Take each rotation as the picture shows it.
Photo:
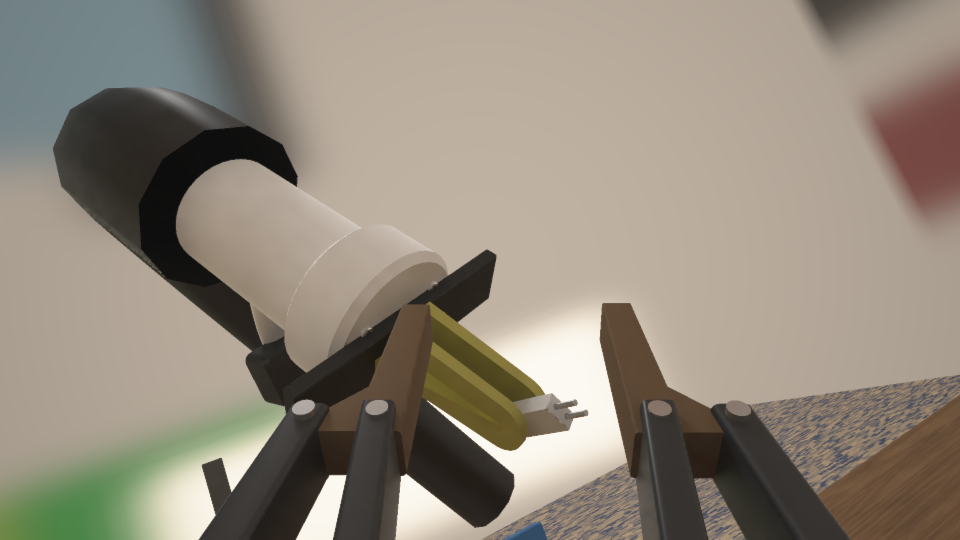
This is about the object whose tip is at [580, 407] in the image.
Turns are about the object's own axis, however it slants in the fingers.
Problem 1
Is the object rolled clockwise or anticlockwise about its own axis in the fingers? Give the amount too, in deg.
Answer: anticlockwise, 18 degrees
